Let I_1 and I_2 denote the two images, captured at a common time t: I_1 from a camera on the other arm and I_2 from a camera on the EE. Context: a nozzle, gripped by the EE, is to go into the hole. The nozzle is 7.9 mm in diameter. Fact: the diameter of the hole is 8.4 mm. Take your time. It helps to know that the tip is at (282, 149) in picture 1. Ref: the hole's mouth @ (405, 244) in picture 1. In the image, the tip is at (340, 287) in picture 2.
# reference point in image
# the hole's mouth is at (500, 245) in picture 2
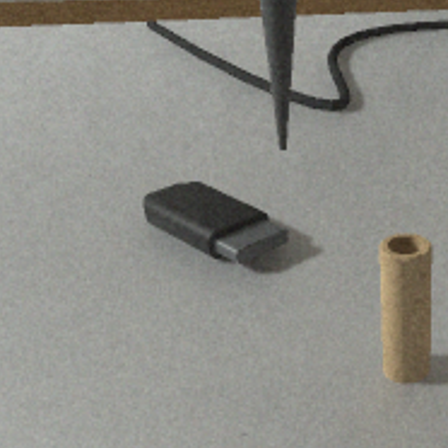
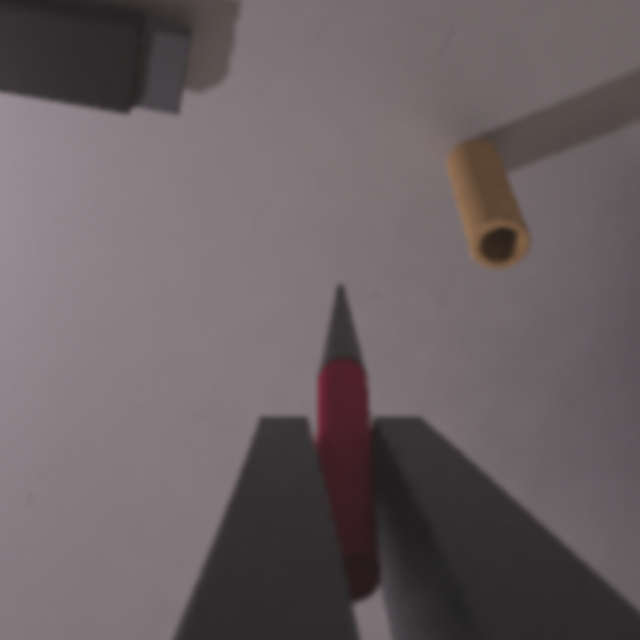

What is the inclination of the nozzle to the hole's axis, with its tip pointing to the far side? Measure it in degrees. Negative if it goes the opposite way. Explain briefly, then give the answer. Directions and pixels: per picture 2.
If it were straight, the nozzle would be seen about 34° from end-on
It's seen about 25° from end-on
Its rear end leans 34 - 25 = 9° to the near side, so its tip points to the far side
Answer: 9
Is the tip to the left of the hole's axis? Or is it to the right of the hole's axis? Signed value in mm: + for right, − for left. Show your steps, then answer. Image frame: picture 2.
Tip at (340, 287), hole at (500, 245)
Gap along the axis ≈ 15.5 mm
Pushed straight in, it lands at (337, 244)
Its miss has a component of 160.1 px left
Scale that way ≈ 5.12 px/mm
Offset = 160.1 / 5.12 = 31.3 mm
Answer: -31.3
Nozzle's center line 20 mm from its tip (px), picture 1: (280, 59)
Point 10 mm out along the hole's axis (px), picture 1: (405, 205)
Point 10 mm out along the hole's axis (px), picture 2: (509, 272)
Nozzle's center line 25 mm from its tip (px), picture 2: (342, 351)
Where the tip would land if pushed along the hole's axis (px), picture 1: (289, 210)
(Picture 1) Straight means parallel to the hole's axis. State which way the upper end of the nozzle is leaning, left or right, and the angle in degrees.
Right, 3 degrees
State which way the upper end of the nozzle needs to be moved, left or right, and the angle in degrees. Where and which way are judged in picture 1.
Left, 3 degrees
